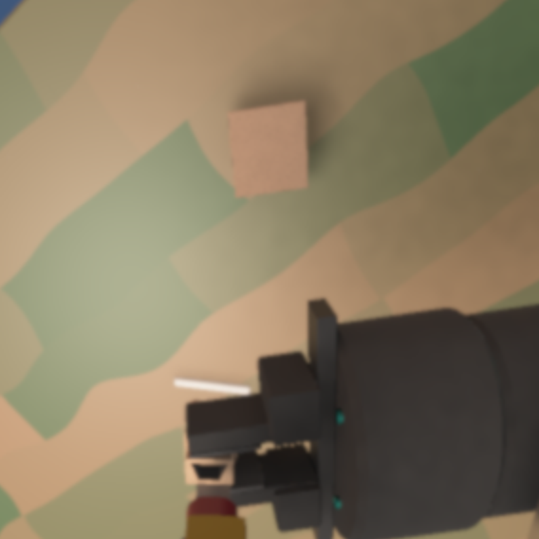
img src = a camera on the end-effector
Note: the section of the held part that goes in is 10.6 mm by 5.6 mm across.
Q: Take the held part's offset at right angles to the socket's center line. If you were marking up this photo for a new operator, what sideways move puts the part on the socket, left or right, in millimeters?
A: Left, 2.0 mm

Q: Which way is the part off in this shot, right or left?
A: It's off to the right.

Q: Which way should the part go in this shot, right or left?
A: It should go left.
